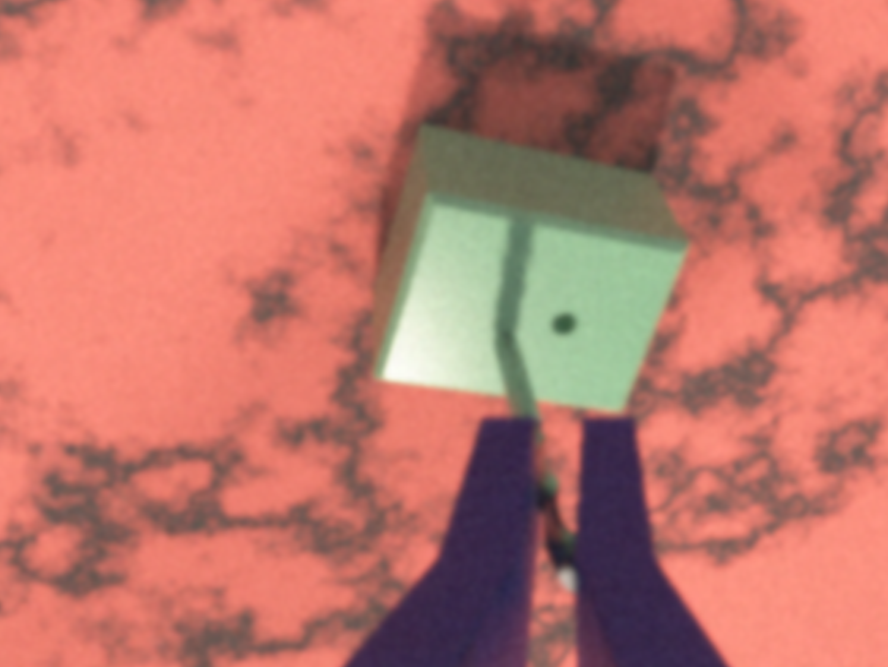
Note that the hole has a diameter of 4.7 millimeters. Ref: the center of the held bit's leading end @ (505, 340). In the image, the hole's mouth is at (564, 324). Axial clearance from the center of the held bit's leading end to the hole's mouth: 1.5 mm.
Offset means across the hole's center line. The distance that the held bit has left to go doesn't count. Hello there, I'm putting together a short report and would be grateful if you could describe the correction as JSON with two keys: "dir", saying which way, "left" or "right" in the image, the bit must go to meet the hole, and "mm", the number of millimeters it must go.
{"dir": "right", "mm": 10.6}
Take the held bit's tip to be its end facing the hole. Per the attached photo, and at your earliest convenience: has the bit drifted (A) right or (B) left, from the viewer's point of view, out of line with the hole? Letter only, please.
B
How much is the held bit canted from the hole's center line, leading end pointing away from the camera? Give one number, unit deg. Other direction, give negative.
+5.6
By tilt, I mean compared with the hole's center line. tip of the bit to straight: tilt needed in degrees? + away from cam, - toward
-5.6°
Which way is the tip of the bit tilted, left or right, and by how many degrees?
Left, 2.5 degrees
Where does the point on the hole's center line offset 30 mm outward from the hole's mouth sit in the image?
(597, 439)
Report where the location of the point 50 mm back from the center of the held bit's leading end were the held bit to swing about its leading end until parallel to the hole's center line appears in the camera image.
(549, 569)
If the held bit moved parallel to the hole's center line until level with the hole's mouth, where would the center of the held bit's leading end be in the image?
(504, 335)
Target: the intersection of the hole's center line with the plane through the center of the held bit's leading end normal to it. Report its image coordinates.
(565, 328)
